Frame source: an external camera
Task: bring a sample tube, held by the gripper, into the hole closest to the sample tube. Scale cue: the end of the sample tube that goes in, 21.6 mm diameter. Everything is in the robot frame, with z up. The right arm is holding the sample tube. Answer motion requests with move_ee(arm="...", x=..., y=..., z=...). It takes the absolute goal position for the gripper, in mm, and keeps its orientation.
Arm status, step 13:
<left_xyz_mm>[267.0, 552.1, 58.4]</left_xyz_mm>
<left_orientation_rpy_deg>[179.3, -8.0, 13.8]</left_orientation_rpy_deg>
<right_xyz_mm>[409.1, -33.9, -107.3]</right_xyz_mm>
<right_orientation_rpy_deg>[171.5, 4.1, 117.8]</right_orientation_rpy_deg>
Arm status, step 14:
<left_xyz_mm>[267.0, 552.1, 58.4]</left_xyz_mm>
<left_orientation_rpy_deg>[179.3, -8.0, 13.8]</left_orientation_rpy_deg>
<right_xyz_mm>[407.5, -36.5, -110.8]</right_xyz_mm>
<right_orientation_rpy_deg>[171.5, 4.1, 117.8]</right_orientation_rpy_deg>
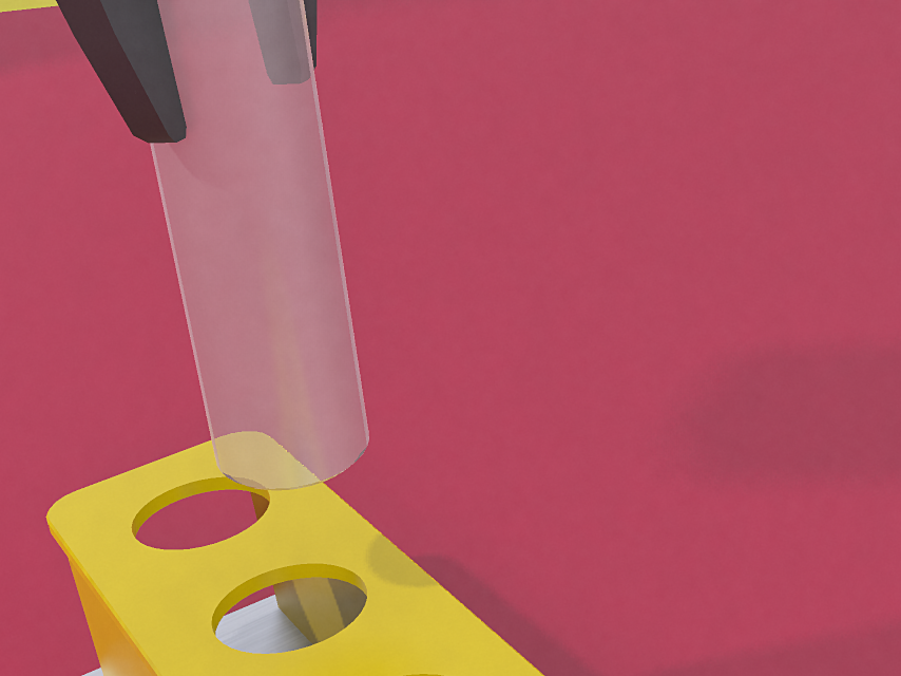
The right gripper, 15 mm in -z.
move_ee(arm="right", x=407.5, y=-36.5, z=-125.8)
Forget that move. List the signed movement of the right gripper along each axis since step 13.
[-1.6, -2.6, -3.5]
